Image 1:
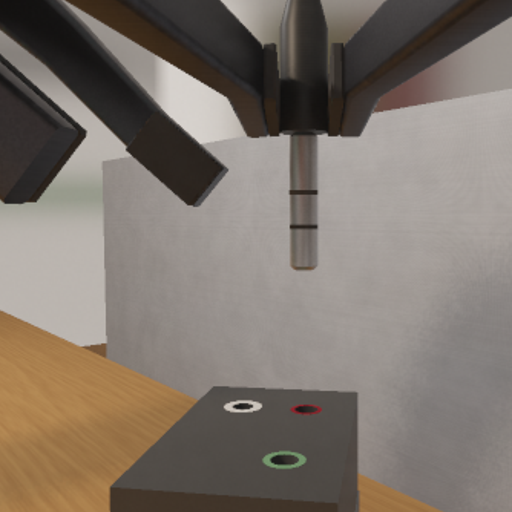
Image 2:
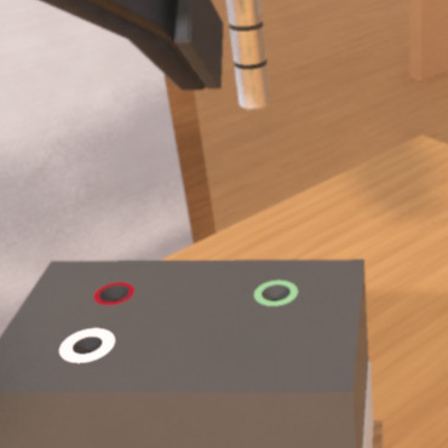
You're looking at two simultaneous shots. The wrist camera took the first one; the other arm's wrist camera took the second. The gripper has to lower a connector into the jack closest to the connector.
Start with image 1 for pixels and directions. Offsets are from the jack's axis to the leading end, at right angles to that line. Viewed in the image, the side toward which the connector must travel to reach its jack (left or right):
Left
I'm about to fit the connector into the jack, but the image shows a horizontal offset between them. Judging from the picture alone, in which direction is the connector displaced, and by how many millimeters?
Right, 4 mm.
